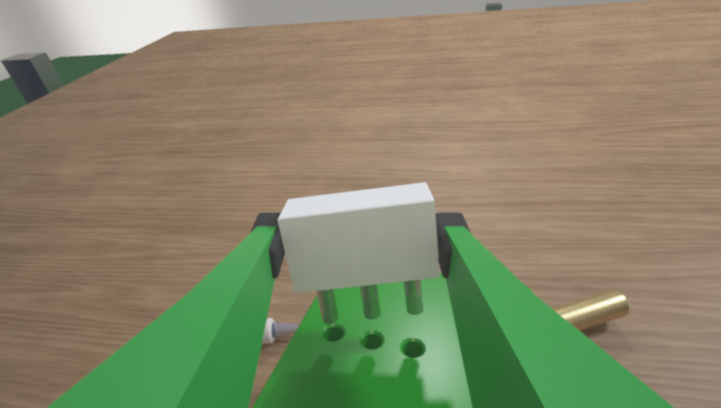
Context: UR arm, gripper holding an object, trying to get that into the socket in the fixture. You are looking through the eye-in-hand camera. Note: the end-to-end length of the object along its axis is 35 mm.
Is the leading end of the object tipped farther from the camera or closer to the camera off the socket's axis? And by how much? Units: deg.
6° closer

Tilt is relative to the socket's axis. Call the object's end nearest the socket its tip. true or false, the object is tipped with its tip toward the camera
true

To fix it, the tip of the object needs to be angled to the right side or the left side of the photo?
It needs to be angled to the left side.

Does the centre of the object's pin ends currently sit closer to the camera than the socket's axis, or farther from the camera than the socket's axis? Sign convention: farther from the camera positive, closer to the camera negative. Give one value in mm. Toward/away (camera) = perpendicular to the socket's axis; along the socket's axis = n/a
0

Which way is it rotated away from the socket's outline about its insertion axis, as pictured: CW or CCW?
CCW

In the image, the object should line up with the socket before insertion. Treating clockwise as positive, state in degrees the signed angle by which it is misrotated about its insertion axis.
-16°
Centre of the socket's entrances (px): (372, 339)
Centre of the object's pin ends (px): (372, 314)
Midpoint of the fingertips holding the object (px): (360, 225)
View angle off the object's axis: 53°
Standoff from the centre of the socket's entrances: 10 mm
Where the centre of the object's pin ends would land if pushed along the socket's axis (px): (373, 339)
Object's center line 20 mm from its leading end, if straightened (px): (370, 255)
